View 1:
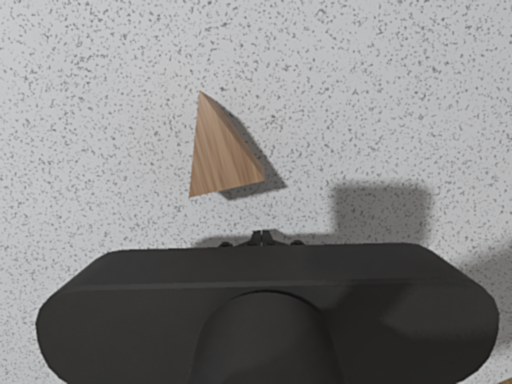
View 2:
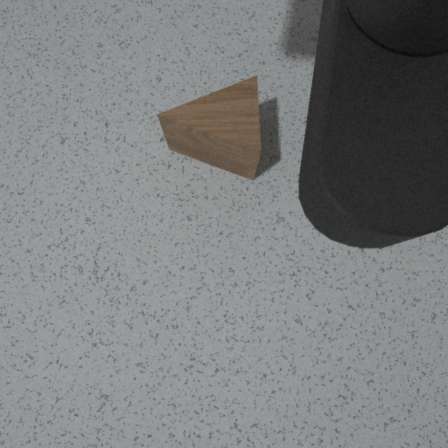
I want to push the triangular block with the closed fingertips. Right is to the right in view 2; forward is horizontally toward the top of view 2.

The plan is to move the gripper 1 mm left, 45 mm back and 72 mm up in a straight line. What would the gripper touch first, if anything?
Nothing
